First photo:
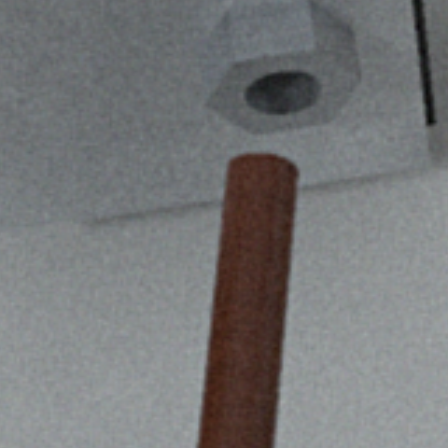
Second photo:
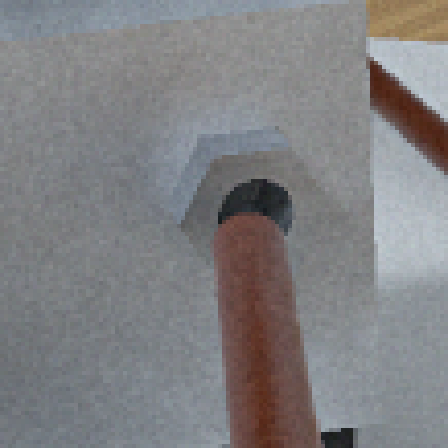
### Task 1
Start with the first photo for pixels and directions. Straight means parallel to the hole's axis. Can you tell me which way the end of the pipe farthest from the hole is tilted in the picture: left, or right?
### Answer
Left
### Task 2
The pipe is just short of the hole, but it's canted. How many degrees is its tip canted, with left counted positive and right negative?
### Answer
-11°
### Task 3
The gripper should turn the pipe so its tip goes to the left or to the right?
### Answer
So the tip goes to the left.
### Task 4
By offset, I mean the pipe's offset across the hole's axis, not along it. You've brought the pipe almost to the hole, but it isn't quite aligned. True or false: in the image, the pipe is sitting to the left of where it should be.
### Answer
True
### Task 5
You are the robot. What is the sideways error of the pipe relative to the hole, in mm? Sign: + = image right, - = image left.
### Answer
-3 mm
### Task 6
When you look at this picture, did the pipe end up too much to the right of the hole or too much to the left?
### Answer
left
